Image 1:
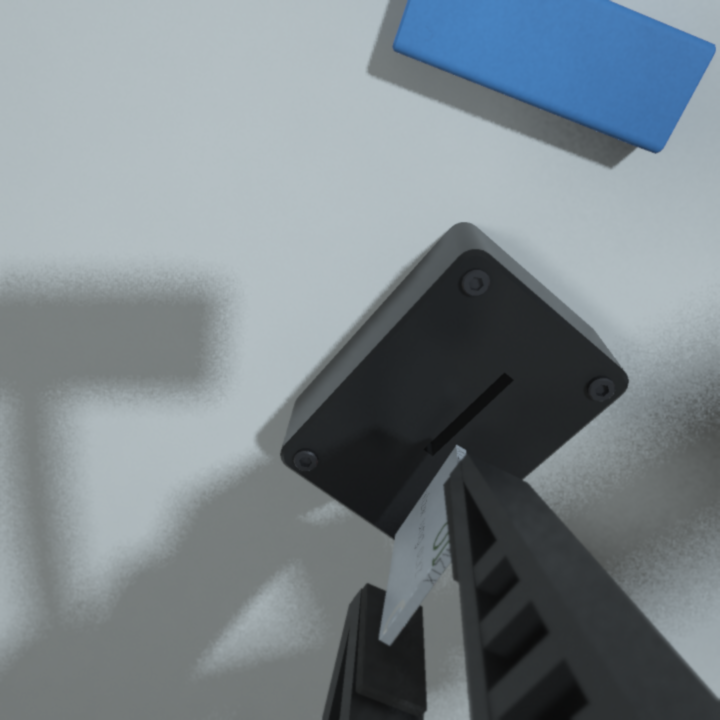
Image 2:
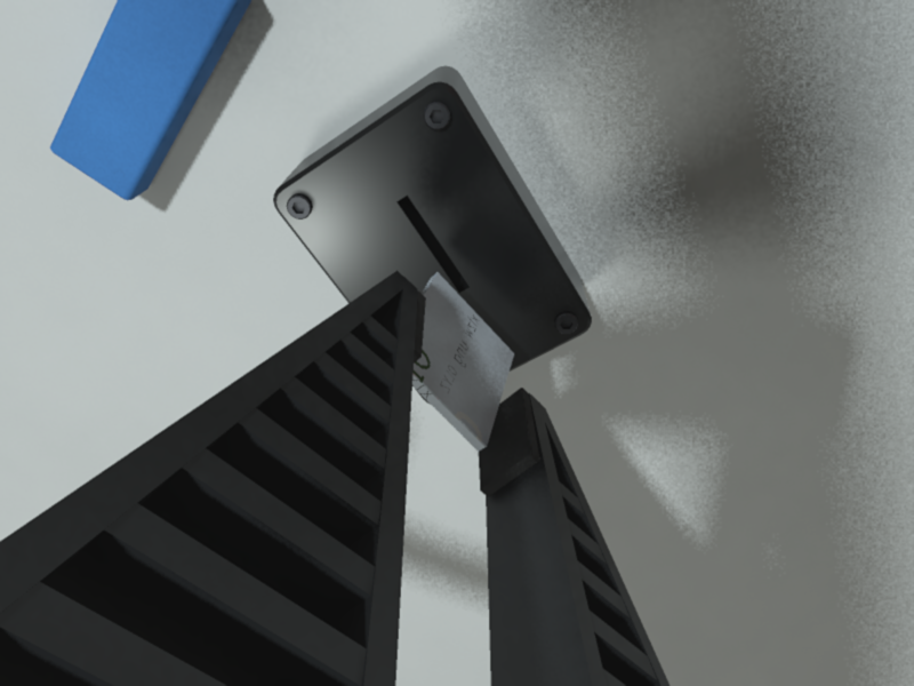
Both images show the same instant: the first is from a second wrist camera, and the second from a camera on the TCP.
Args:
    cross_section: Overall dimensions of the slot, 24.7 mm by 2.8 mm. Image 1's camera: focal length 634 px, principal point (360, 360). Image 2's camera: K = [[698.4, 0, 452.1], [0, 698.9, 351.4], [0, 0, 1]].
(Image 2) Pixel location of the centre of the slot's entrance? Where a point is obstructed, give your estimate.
(434, 245)

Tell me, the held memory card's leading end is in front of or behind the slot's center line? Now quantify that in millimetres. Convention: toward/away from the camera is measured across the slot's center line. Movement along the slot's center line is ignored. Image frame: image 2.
Behind, 10.3 mm

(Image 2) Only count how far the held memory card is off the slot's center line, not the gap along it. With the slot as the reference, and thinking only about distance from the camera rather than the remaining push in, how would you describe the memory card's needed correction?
Closer to the camera

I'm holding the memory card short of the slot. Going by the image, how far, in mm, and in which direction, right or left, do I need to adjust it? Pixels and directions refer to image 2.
9.9 mm, left

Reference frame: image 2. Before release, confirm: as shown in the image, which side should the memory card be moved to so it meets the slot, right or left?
Left

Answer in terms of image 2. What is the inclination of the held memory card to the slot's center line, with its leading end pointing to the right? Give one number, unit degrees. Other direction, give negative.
10

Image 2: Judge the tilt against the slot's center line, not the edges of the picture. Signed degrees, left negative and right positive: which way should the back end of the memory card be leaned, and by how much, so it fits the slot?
+10°

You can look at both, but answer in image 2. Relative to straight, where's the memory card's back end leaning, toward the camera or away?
It's leaning away from the camera.

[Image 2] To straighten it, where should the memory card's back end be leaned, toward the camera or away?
It should be leaned toward the camera.

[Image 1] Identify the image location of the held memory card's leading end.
(429, 493)

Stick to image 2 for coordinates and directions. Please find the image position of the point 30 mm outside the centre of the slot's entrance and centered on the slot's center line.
(423, 306)

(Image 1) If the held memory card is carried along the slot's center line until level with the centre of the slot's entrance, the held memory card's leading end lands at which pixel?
(427, 461)

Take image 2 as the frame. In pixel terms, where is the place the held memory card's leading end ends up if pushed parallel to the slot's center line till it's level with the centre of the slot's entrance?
(474, 293)

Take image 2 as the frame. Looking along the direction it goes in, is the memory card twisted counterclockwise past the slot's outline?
Yes.

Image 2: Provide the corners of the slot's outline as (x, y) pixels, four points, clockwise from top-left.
(396, 201), (407, 195), (469, 287), (459, 293)

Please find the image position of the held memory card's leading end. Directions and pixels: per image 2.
(473, 316)

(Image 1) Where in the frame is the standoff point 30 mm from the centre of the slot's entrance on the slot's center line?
(485, 506)

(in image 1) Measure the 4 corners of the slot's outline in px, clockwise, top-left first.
(423, 449), (504, 372), (514, 380), (432, 456)

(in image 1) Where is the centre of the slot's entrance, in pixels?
(467, 415)

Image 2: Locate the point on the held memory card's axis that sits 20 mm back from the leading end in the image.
(451, 366)

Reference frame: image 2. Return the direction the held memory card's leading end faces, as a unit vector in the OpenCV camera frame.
[0.23, -0.51, 0.83]
